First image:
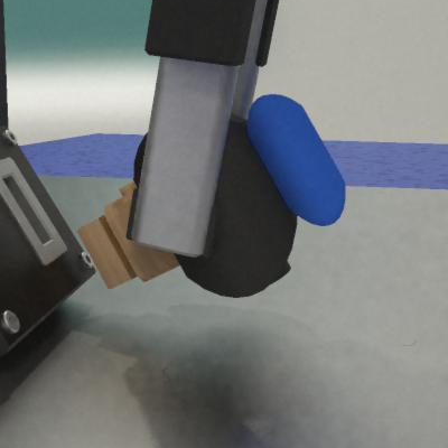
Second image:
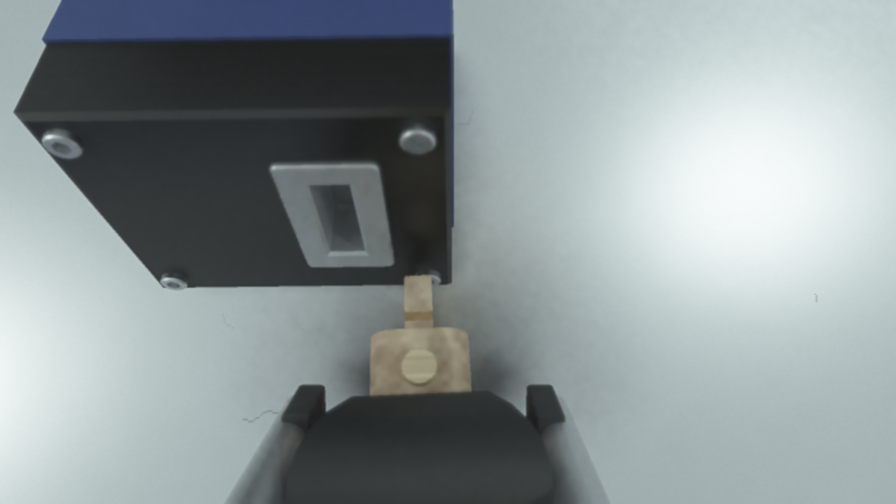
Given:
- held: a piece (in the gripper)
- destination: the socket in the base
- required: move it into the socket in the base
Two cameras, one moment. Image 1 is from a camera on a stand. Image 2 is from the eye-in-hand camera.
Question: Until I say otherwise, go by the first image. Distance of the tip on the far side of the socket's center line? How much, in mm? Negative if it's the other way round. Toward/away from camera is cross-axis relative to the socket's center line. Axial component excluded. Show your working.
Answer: The first image: tip at (94, 258), socket at (28, 208)
The second image: tip at (419, 295), socket at (338, 223)
Let g be the gap along the axis, d the offset away from the first image's camera, and s the offset downward in the first image
s ≈ 23.9 mm
In the first image it looks 9.1 mm out along the axis: 0.9 g + 0.44 d - 0.03 s = 9.1
In the second image it looks 19.4 mm across the axis (right is positive): 0.98 d + 0.21 s = 19.4
Solving: g = 3.7 mm, d = 14.7 mm
Final answer: 14.7
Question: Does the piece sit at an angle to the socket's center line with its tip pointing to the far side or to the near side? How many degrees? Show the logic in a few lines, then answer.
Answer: Tip at (94, 258)
50 mm back along its center line: (238, 185)
If it were straight, that would be at (232, 177)
The difference has a component of 1.2 px to the far side
At about 0.66 px/mm, that's 1.2 / 0.66 = 1.8 mm
Its back end leans asin(1.8 / 50) = 2° that way, so its tip points to the near side
Final answer: 2 degrees to the near side
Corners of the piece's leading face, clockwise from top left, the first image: (76, 231), (82, 228), (112, 284), (107, 288)
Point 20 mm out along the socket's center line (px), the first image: (80, 174)
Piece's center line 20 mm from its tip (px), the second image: (421, 382)
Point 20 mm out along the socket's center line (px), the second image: (329, 315)
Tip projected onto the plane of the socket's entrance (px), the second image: (419, 281)
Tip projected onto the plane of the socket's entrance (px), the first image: (85, 263)
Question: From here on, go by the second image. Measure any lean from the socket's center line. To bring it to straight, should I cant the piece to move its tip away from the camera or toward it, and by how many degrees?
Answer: Tip away from the camera, 3°
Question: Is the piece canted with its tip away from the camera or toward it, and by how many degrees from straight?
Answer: Tip toward the camera, 3°
